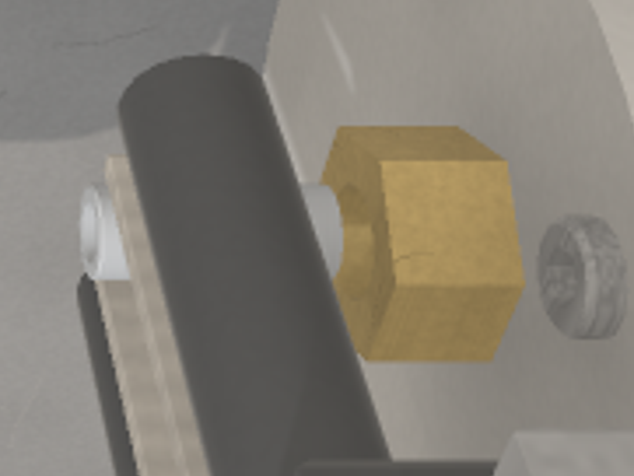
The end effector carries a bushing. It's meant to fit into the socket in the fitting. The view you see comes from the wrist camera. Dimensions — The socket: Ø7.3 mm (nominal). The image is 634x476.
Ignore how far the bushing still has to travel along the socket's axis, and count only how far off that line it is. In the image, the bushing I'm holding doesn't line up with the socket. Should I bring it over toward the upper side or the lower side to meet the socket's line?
lower

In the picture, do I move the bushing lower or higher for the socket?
Move it lower in the picture.

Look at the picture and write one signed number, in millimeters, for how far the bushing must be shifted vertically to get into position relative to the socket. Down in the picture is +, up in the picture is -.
+0.6 mm
